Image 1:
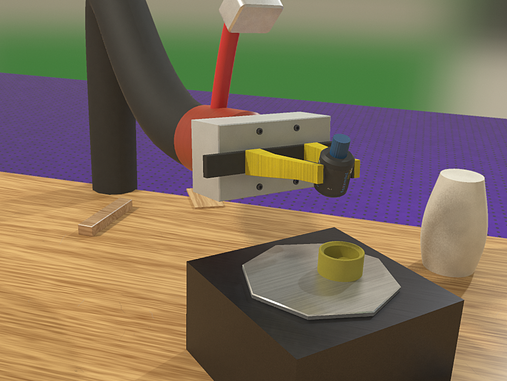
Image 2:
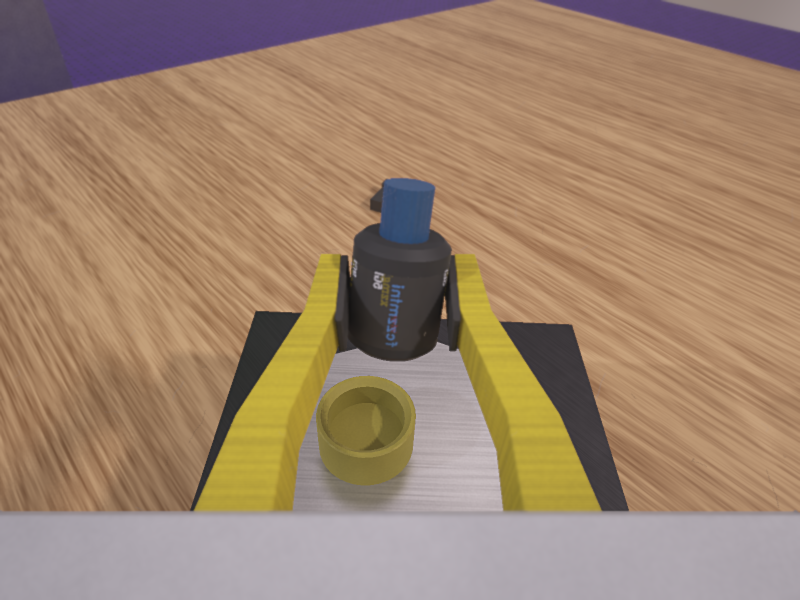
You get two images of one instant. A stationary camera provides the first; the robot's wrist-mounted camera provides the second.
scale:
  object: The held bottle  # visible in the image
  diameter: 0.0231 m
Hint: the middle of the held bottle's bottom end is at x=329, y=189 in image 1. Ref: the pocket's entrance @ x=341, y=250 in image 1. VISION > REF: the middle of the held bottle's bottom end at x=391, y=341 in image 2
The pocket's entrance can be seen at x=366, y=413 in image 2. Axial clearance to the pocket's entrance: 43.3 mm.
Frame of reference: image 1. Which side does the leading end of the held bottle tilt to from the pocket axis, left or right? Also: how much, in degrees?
left, 7°
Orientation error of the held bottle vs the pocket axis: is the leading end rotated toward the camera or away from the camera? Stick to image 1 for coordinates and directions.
away
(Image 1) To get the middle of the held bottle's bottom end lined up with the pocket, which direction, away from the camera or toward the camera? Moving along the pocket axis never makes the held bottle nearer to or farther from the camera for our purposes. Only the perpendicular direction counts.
toward
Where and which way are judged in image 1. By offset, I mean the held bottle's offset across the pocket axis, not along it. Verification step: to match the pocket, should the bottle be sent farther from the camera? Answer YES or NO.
NO
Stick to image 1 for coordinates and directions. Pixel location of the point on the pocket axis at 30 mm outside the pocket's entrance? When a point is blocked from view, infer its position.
x=345, y=210
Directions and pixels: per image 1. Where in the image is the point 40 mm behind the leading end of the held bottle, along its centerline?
x=341, y=139
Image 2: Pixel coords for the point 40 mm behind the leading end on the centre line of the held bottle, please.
x=409, y=186
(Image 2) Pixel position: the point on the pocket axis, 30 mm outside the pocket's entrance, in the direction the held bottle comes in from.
x=365, y=348
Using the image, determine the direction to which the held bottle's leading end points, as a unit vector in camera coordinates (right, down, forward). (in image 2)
[-0.11, 0.90, 0.42]
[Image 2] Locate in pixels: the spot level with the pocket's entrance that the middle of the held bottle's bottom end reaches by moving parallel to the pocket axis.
x=387, y=440
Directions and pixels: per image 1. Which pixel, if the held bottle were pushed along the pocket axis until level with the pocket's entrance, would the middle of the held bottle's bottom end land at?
x=325, y=247
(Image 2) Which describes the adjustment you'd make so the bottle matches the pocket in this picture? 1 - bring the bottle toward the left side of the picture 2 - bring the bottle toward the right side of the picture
1
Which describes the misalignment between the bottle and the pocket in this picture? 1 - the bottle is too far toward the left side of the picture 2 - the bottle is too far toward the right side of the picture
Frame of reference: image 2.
2
